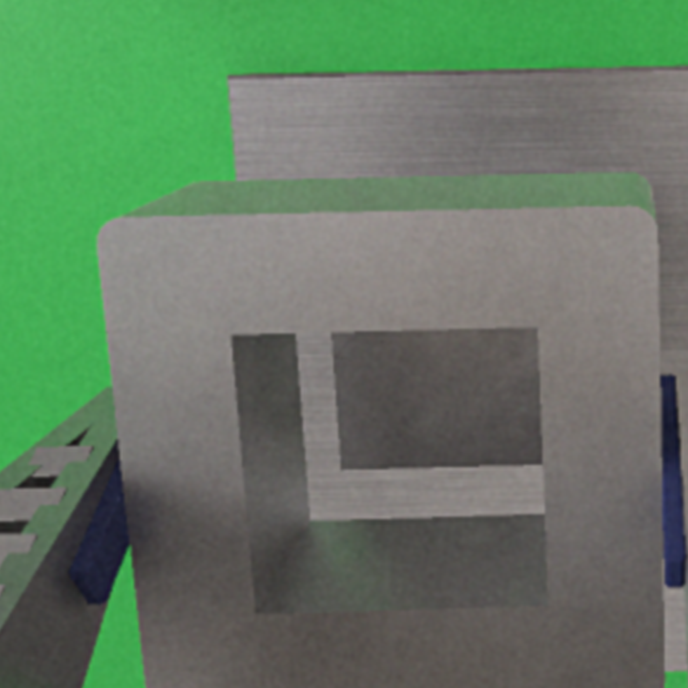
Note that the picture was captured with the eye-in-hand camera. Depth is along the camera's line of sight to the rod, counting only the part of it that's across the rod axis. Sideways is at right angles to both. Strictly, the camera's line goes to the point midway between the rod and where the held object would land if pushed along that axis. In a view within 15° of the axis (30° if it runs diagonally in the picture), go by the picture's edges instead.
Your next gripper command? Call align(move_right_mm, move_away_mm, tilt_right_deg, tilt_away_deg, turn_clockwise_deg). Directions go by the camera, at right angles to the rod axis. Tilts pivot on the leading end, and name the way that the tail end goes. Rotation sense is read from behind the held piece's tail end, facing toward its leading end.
align(-0.2, -0.3, 0, 0, 0)

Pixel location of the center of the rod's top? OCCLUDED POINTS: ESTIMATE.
(443, 365)

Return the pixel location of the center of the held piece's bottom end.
(428, 399)

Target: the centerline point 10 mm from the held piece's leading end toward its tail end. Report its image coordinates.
(407, 444)

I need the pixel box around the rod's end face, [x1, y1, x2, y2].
[326, 256, 556, 470]

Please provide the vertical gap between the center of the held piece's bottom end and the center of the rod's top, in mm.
8.5

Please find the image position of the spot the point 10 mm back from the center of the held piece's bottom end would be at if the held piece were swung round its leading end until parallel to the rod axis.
(407, 444)

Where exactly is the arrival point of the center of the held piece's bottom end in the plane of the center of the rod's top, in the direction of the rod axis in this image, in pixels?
(443, 368)

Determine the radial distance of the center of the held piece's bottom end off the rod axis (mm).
0.4
